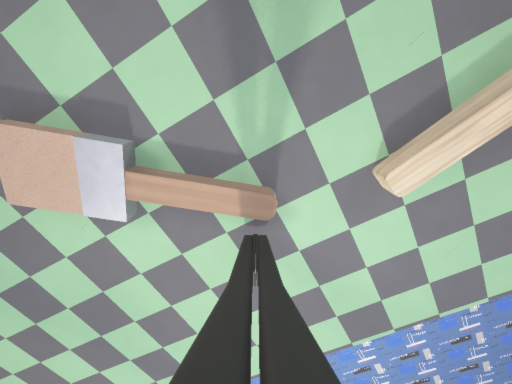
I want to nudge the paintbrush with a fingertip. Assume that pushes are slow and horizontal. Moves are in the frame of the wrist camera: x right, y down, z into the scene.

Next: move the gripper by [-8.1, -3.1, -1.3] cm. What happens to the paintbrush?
It slides along with almost no turn.

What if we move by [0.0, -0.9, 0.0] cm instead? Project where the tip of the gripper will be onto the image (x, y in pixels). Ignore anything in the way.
[255, 226]
